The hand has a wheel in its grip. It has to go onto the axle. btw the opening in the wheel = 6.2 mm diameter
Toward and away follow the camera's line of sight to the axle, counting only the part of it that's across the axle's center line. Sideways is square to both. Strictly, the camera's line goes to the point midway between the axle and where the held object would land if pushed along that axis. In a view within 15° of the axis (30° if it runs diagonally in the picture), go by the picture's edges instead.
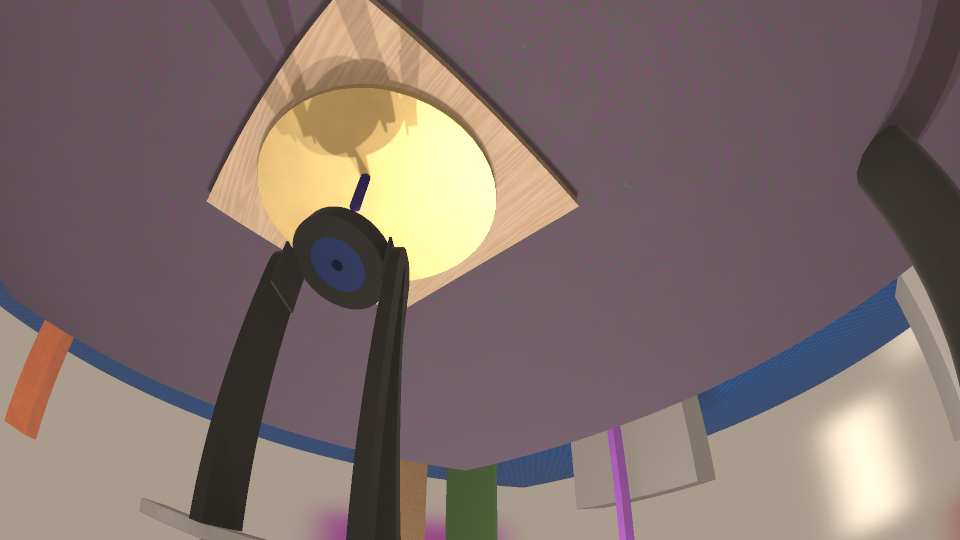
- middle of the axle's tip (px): (354, 208)
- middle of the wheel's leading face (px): (347, 254)
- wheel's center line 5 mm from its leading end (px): (341, 260)
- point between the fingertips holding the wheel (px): (343, 256)
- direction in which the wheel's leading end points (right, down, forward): [0.23, -0.55, 0.81]
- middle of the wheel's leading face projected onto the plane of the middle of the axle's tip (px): (360, 212)
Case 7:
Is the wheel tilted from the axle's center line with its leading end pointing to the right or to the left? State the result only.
right
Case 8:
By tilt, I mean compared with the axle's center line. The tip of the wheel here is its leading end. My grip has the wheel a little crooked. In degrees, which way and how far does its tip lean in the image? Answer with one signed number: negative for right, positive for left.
-19°
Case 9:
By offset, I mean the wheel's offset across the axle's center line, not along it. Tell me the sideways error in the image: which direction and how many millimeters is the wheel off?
Right, 3.4 mm
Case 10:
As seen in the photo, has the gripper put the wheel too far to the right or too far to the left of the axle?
It has put it too far to the right.
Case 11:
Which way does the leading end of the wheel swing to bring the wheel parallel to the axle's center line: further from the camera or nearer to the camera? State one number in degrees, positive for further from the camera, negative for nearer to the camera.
-8
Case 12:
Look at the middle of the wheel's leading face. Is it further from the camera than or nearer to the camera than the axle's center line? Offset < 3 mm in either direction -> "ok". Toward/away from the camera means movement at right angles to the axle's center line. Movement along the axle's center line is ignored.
ok
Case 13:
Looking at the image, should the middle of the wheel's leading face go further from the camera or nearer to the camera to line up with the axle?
nearer
